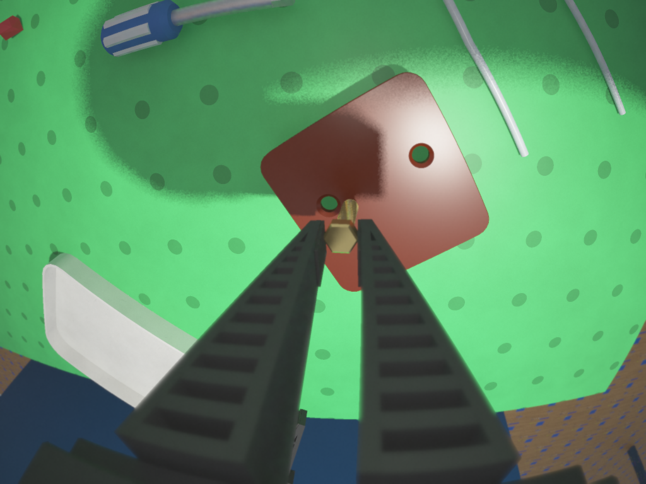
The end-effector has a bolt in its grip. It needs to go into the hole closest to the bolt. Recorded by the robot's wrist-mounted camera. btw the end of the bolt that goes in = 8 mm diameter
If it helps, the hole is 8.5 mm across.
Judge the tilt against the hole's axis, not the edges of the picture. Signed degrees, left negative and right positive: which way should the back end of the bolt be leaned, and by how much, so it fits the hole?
+3.9°

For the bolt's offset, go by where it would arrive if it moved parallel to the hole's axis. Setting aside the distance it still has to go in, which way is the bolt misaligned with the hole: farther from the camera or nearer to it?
Nearer

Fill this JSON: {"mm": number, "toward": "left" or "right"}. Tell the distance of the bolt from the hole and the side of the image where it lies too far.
{"mm": 10.5, "toward": "right"}

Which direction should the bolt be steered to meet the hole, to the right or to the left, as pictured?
It should be steered to the left.
